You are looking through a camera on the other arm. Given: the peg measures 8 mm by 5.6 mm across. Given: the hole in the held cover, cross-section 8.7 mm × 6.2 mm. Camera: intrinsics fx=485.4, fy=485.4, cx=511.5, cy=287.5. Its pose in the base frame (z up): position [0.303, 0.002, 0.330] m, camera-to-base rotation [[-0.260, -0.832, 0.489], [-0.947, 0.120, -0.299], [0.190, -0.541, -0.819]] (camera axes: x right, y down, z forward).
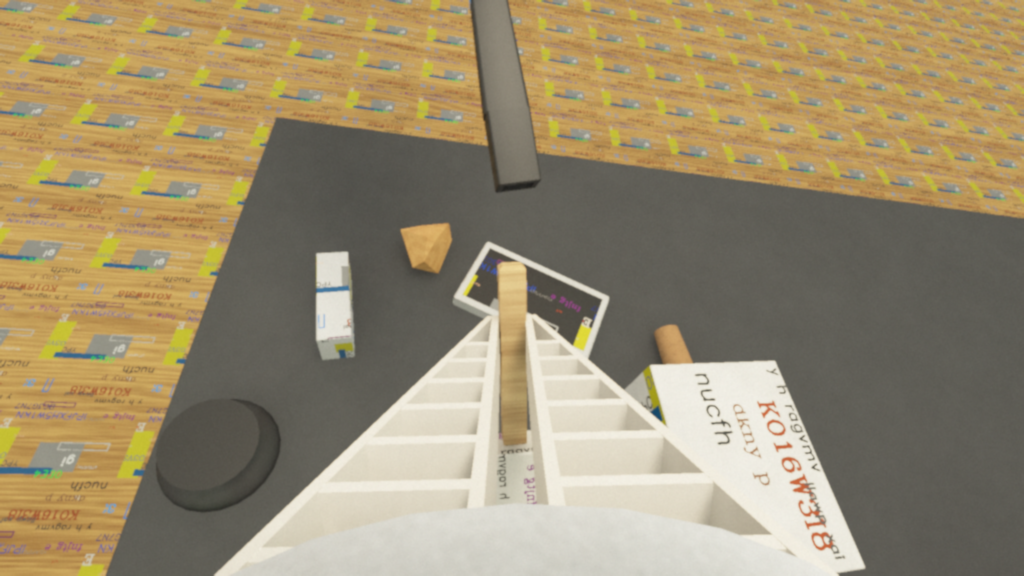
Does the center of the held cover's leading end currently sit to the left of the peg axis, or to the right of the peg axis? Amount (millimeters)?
2 mm right
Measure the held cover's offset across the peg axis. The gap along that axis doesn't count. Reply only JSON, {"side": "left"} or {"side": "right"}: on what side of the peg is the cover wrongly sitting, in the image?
{"side": "right"}
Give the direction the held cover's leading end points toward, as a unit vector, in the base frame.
[-0.86, -0.03, -0.50]
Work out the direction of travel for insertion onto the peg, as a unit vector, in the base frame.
[-0.63, 0.00, -0.78]
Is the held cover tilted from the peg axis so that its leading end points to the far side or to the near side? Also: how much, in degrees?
19.5° to the near side
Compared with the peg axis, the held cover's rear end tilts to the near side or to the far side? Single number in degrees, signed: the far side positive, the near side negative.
19.5
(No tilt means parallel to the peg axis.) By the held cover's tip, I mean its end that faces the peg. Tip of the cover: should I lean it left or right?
Left.
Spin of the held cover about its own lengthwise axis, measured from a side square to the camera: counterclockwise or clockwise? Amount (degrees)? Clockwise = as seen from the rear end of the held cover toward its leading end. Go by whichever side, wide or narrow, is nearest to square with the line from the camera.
10.1° counterclockwise
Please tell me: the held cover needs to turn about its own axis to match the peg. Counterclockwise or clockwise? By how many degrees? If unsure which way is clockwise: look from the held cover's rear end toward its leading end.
1.8° clockwise
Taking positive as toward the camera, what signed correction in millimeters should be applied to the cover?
-2 mm
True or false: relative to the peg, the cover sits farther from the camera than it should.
False
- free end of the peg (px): [511, 263]
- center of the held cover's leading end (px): [517, 186]
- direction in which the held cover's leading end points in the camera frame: [0.16, 0.99, 0.00]
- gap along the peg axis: 23 mm
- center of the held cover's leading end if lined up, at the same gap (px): [510, 186]
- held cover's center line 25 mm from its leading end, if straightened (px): [516, 90]
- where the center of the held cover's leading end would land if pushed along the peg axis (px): [518, 265]
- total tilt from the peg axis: 21.1°
